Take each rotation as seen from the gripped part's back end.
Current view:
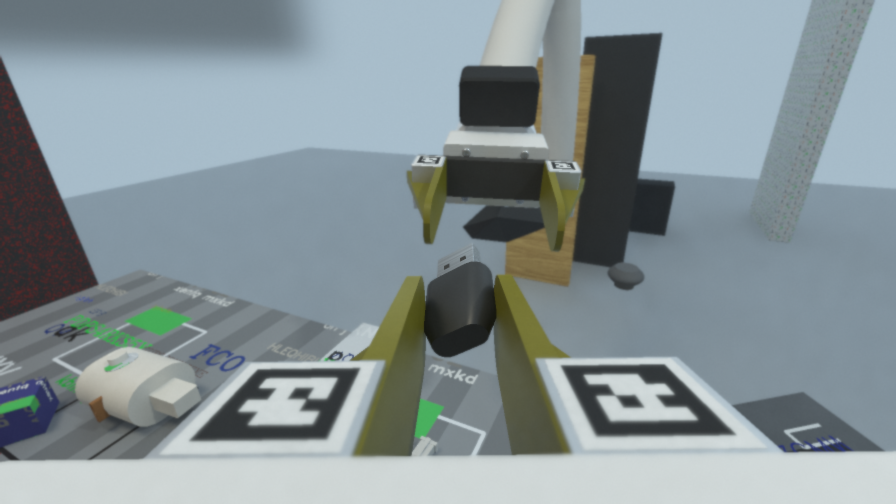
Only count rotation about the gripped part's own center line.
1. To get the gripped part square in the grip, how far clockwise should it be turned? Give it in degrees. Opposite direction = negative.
31.1

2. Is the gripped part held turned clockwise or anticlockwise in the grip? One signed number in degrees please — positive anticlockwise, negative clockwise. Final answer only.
31.1
